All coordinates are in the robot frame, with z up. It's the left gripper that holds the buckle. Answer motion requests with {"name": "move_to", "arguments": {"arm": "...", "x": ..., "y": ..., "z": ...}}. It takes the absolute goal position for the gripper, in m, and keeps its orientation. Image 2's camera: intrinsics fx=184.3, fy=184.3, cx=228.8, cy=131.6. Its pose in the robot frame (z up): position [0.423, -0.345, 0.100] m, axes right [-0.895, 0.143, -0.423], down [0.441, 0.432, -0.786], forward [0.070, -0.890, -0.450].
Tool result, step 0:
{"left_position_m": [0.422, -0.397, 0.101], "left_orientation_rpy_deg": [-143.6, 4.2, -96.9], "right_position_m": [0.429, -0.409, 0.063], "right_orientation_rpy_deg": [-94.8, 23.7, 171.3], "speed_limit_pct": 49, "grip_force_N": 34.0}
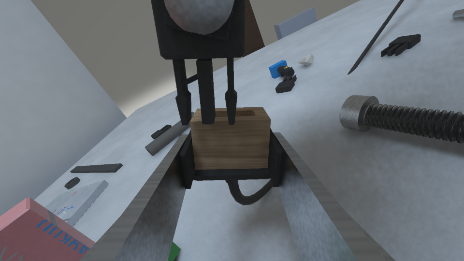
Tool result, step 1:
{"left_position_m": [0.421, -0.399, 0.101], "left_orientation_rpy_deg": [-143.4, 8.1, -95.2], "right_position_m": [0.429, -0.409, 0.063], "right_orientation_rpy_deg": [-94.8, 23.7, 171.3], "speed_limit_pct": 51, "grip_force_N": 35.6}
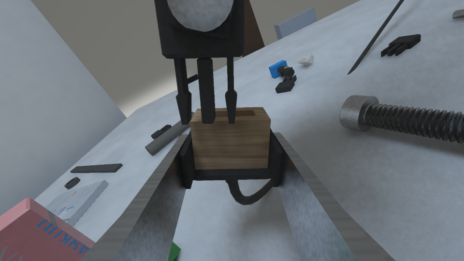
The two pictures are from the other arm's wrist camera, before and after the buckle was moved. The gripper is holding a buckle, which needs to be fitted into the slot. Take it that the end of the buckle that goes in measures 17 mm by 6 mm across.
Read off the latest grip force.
35.6 N
